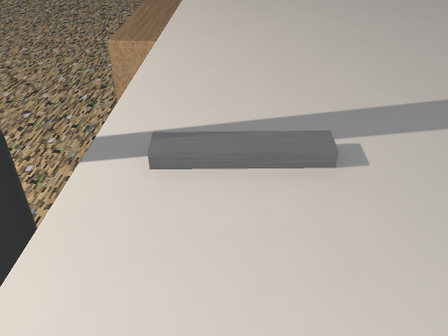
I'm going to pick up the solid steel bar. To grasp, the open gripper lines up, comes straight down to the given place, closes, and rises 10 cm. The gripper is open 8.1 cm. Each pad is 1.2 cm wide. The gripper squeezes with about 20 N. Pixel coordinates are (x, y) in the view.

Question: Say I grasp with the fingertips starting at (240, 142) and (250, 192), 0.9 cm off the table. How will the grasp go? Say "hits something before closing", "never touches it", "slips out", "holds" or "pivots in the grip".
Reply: hits something before closing
